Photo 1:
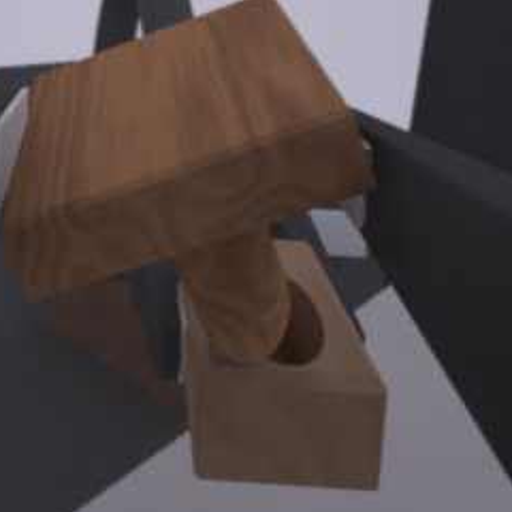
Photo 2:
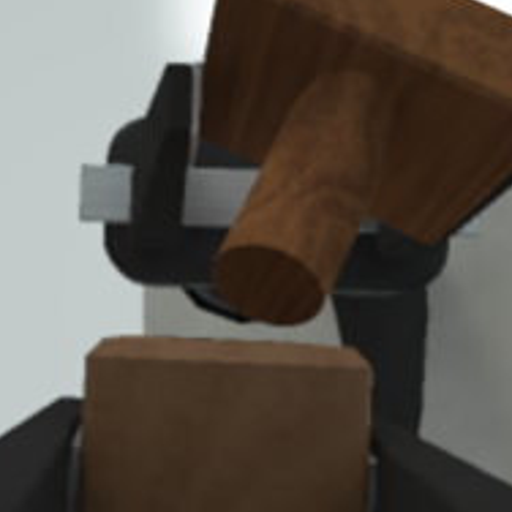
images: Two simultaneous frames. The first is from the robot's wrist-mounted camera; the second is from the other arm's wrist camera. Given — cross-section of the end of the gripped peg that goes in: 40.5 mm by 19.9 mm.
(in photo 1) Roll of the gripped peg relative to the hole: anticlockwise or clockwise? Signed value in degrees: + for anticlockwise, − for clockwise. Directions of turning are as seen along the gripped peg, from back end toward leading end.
0
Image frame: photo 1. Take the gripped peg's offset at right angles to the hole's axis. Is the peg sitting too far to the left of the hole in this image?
Yes
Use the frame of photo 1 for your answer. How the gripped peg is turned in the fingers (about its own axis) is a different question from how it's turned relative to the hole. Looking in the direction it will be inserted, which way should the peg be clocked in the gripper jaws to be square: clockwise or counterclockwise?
Clockwise
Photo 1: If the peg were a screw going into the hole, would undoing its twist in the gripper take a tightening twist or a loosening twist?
It would take a tightening twist of 3 degrees.
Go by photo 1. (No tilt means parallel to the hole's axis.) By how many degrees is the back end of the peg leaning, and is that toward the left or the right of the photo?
21°, toward the left.
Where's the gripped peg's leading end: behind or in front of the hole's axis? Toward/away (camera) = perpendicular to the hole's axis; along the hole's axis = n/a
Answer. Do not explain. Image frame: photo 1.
in front
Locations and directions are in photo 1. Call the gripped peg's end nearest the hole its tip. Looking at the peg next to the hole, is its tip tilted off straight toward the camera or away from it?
Its tip is tilted off away from the camera.
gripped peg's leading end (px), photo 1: [238, 283]
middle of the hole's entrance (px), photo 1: [272, 309]
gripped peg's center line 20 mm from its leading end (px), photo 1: [206, 208]
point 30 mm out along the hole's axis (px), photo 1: [282, 177]
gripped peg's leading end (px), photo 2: [265, 289]
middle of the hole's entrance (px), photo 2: [213, 339]
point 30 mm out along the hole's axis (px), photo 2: [220, 157]
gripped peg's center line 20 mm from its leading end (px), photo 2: [311, 192]
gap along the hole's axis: 8.9 mm
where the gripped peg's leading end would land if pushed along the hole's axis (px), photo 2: [263, 341]
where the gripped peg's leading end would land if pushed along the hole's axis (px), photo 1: [235, 323]
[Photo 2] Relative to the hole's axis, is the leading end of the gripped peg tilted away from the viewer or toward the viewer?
toward
